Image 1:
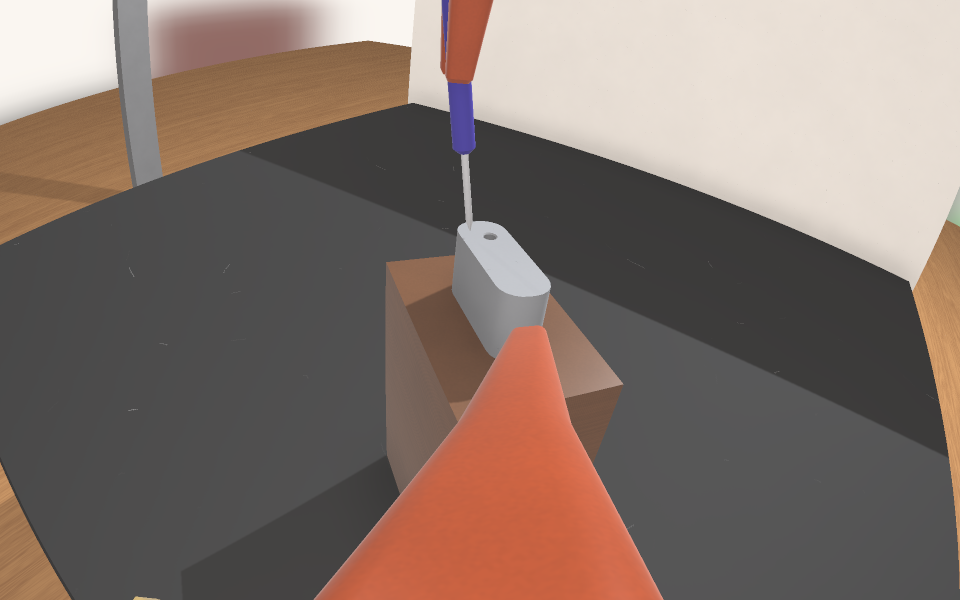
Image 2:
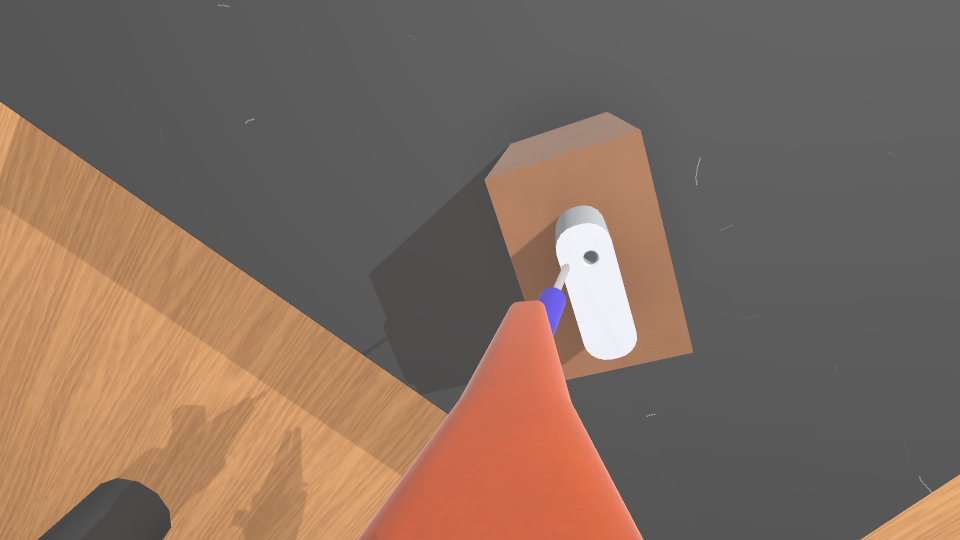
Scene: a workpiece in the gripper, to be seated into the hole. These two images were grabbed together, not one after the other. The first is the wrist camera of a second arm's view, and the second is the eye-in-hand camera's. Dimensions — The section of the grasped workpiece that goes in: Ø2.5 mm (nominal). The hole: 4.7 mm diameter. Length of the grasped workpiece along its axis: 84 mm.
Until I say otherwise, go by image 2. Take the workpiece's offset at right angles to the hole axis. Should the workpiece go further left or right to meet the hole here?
right

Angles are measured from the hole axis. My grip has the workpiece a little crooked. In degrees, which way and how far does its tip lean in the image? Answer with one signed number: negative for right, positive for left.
-9°

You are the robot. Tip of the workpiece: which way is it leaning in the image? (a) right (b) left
a

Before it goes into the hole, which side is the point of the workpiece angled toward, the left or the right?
It's angled toward the right.
